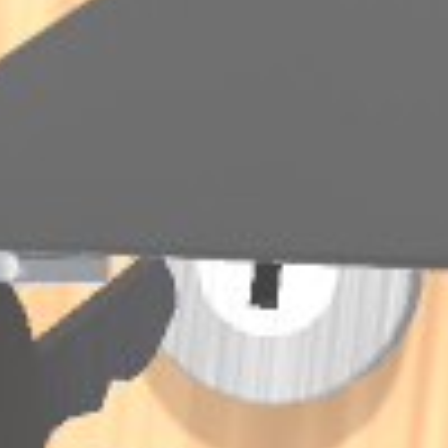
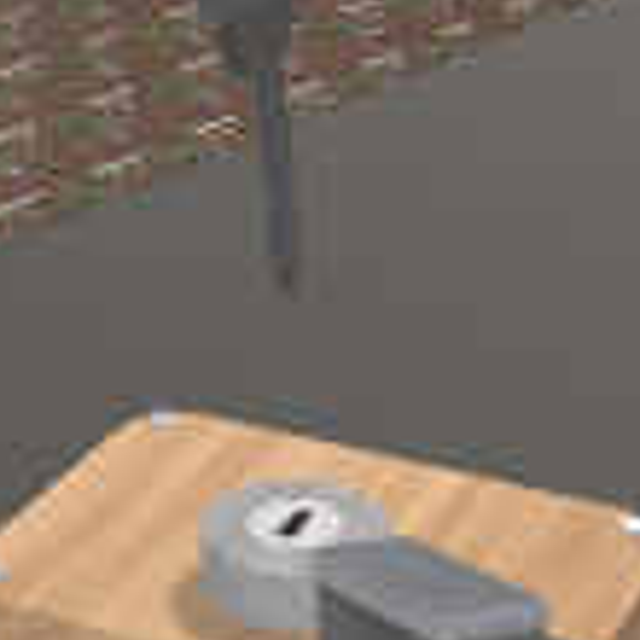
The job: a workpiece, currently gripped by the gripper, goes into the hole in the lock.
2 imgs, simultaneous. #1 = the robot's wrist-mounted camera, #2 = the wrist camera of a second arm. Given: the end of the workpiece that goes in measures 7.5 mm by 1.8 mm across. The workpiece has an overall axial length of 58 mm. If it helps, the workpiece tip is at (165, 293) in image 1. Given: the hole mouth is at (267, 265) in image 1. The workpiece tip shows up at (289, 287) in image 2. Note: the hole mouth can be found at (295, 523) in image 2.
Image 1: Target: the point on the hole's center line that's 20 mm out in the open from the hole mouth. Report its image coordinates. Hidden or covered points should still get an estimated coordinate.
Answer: (219, 276)
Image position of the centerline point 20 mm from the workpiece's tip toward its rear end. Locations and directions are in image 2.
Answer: (276, 158)
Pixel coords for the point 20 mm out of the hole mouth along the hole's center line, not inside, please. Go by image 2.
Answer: (296, 390)
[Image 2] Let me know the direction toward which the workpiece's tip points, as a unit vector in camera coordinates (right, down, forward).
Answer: [0.09, 0.91, 0.39]
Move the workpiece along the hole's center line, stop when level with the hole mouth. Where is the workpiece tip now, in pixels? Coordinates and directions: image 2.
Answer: (288, 524)
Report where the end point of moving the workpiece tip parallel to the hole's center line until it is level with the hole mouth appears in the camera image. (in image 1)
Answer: (258, 271)
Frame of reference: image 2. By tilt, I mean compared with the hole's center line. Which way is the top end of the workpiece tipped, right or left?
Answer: It's tipped left.
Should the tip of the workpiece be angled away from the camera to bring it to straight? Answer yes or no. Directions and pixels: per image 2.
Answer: no
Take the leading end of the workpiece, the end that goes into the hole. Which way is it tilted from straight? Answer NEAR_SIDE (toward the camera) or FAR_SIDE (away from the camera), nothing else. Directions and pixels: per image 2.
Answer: FAR_SIDE
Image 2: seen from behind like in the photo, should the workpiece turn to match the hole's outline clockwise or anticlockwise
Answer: clockwise
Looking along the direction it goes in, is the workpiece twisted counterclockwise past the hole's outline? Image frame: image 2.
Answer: Yes.
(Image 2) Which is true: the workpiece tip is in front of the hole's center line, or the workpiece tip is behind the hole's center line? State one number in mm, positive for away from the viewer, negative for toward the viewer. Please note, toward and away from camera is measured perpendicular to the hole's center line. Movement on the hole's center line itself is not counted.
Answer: -0.3
